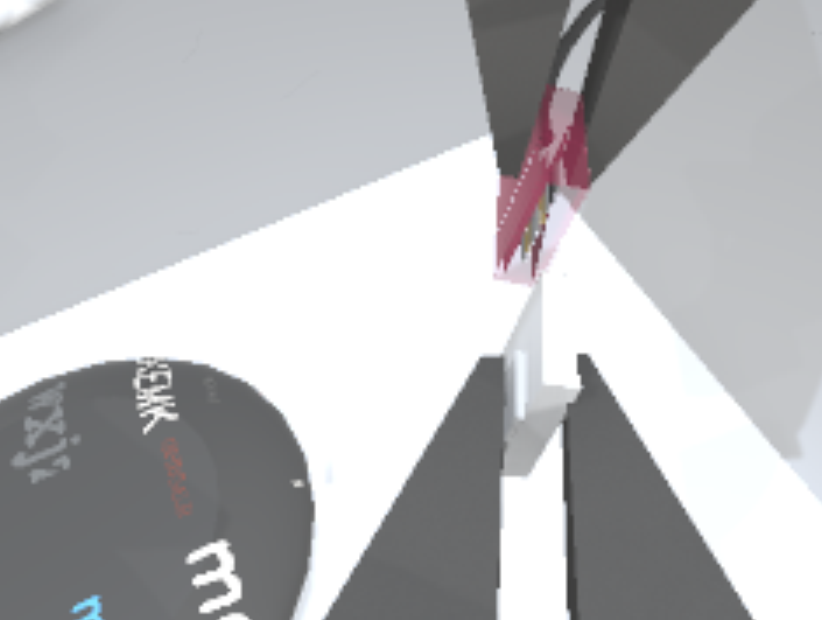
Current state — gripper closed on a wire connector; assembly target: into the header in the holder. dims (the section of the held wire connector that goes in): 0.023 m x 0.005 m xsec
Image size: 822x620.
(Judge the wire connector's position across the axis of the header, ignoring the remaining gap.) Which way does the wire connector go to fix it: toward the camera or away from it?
Toward the camera, 9.2 mm.
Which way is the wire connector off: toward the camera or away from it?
Away from the camera, 9.2 mm.
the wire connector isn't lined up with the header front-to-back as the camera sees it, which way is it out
back, away from the camera
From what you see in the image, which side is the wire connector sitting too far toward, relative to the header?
The left
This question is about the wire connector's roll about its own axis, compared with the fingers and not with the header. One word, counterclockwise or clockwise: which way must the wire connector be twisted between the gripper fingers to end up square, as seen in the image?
counterclockwise
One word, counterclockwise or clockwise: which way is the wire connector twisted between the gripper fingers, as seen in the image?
clockwise
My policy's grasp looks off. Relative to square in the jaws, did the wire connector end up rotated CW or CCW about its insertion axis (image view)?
CW
